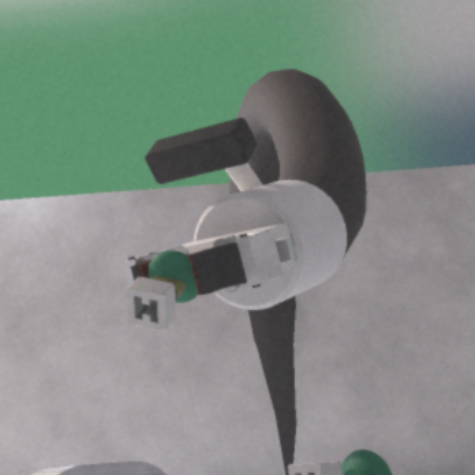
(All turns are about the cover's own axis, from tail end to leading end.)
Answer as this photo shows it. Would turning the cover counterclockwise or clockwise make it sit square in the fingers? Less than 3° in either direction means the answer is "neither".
Counterclockwise
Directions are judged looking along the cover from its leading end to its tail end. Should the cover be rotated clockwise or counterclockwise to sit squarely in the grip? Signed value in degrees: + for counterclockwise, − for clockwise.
+22
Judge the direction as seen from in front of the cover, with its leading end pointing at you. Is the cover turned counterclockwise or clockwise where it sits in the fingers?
Clockwise
